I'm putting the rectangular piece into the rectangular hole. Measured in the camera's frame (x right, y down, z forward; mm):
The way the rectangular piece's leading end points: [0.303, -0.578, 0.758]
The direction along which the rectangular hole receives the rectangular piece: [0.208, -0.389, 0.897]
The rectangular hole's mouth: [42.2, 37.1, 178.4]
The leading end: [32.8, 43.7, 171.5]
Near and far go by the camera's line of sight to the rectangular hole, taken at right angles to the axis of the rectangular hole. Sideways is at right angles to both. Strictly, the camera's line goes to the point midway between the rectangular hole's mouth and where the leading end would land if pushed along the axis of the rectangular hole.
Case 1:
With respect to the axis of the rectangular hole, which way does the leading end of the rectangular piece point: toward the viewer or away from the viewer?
Toward
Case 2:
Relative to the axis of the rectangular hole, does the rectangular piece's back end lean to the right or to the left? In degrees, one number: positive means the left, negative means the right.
7
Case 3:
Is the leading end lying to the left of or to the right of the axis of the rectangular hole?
Left
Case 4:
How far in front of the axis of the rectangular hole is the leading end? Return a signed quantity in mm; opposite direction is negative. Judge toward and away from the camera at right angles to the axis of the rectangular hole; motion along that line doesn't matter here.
-2.8
